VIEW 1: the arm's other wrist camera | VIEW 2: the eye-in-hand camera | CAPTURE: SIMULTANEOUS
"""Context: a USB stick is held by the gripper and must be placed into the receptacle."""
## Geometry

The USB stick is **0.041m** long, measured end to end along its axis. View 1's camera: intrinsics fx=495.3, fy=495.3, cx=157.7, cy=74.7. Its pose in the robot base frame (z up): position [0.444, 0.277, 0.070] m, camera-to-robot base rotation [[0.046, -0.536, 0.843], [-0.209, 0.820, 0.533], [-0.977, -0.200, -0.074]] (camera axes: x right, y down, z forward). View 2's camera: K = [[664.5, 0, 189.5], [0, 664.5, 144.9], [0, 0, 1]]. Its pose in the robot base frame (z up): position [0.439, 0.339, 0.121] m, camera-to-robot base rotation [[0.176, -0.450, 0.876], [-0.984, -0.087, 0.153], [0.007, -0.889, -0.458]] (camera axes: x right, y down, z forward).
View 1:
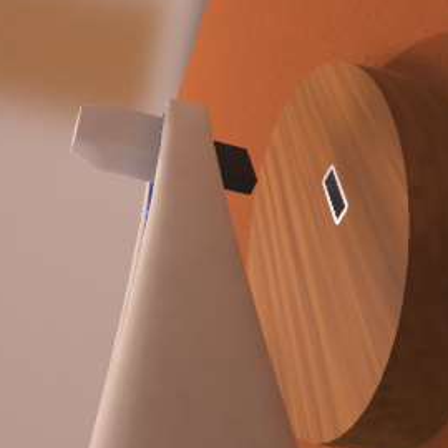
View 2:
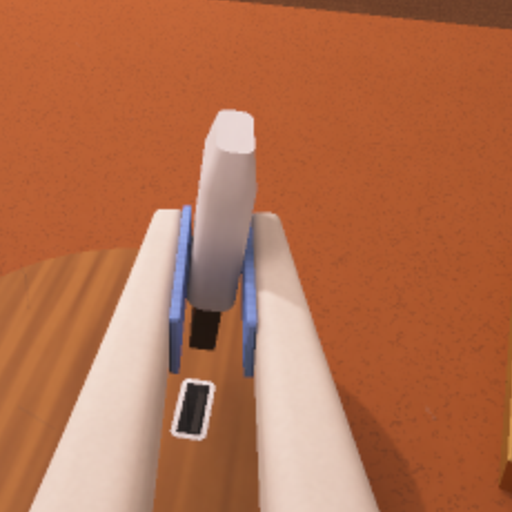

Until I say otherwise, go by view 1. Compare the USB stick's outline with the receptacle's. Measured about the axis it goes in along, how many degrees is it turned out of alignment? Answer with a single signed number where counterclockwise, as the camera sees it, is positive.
+7 degrees
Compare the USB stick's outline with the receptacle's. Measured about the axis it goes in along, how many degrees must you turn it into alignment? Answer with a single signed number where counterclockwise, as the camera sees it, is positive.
-7 degrees
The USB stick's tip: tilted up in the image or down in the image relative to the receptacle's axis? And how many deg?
down, 3°
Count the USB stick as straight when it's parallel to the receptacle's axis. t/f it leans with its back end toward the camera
true
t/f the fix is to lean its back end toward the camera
false
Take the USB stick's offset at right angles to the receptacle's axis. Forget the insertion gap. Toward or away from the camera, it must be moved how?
Away from the camera
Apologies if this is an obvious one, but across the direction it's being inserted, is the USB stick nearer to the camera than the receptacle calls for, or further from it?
nearer
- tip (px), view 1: (248, 171)
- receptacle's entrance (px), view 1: (334, 193)
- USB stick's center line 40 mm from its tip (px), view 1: (78, 128)
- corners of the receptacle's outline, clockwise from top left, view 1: (332, 168), (345, 206), (337, 220), (324, 181)
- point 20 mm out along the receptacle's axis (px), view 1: (252, 177)
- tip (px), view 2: (203, 324)
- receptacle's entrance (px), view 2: (193, 408)
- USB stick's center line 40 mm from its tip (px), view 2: (234, 134)
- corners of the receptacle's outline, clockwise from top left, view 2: (187, 382), (210, 385), (200, 436), (175, 432)
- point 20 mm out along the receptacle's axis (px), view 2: (194, 330)
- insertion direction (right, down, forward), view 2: [-0.01, 0.89, 0.46]
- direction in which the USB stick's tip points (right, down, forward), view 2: [-0.11, 0.85, 0.52]
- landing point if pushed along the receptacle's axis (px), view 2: (201, 408)
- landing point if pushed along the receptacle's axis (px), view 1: (336, 188)
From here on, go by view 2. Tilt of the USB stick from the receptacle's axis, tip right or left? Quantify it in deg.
left, 6°
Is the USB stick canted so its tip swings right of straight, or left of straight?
Left
